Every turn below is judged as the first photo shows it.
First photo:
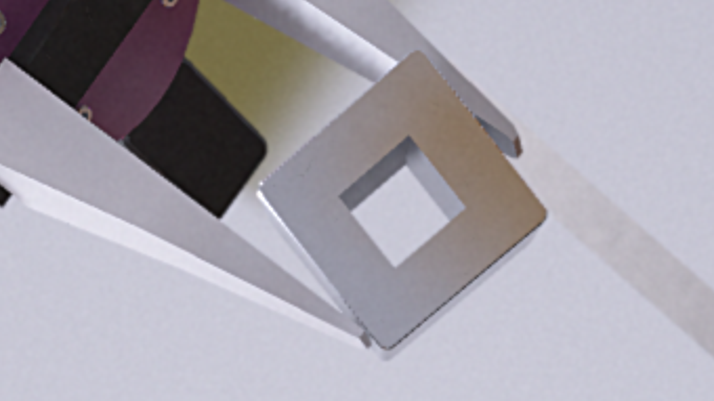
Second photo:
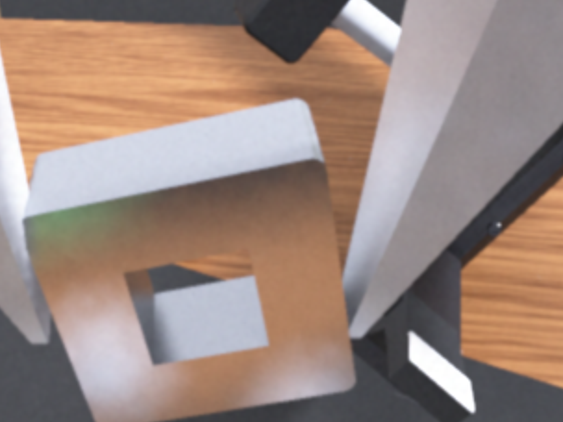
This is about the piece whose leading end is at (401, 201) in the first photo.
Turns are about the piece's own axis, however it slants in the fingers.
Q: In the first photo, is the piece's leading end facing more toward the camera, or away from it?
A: toward

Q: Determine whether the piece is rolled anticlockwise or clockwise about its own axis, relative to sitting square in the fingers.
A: clockwise
